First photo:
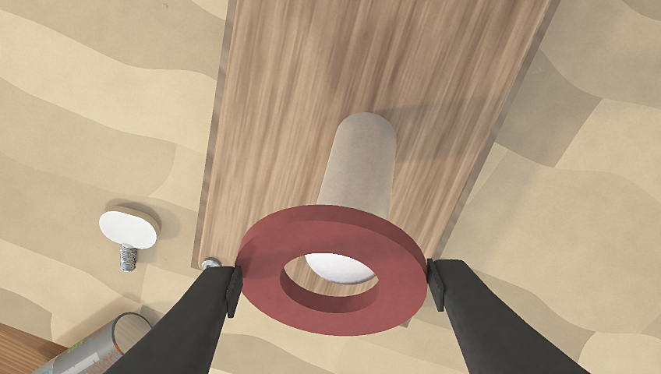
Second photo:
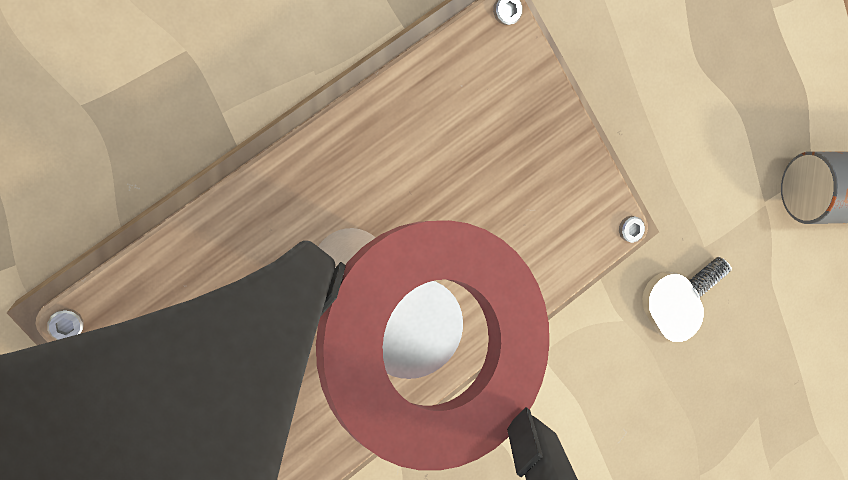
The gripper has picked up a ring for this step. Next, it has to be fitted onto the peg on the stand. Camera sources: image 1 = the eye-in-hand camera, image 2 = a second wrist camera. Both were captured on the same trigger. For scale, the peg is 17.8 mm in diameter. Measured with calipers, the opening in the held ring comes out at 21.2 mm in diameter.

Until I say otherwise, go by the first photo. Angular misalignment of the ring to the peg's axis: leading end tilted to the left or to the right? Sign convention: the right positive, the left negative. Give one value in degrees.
-3

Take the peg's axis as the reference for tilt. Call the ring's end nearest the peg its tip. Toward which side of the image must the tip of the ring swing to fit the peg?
Right
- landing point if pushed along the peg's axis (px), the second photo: (424, 334)
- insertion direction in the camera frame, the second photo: [-0.30, -0.18, 0.94]

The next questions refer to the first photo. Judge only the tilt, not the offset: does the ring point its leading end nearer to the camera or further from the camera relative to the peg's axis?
nearer

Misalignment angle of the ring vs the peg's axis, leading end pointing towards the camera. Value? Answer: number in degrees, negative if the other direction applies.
+11
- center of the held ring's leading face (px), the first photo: (331, 268)
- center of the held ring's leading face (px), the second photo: (432, 341)

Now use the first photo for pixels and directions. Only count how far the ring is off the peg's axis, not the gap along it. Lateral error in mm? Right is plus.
-2 mm
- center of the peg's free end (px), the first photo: (344, 254)
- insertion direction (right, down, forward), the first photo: [0.14, -0.55, 0.82]

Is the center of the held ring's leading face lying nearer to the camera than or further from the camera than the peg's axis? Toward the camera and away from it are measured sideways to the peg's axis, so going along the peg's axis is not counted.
further

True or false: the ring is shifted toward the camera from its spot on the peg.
False
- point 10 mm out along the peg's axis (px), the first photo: (338, 286)
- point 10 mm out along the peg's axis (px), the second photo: (432, 347)
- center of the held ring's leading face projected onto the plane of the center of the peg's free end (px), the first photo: (334, 255)
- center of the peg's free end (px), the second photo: (414, 329)

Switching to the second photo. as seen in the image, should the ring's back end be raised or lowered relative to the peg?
it should be lowered.

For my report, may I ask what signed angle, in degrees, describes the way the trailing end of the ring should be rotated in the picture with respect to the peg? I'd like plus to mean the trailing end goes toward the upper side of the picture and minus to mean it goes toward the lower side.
-10°
